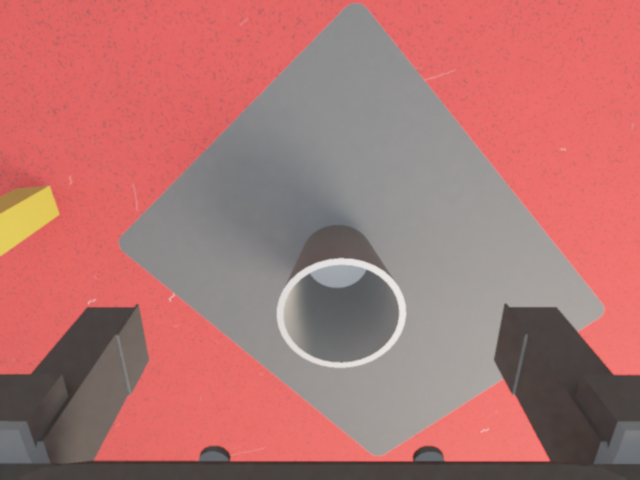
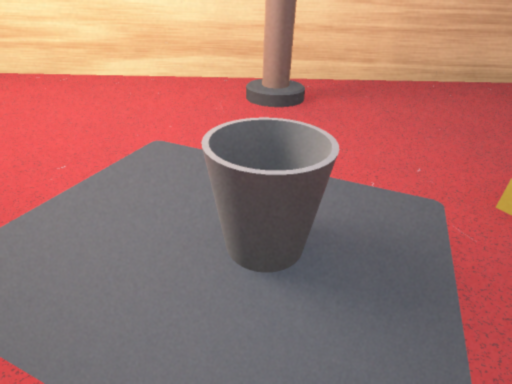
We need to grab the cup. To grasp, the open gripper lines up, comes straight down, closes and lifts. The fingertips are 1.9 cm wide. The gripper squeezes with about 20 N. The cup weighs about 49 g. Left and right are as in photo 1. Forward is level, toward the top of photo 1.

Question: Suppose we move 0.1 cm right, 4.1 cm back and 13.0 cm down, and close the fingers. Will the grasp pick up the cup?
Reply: No.

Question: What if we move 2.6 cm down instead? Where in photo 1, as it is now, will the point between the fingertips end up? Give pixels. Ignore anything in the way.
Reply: [321, 284]

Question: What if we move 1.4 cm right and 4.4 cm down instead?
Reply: [361, 259]
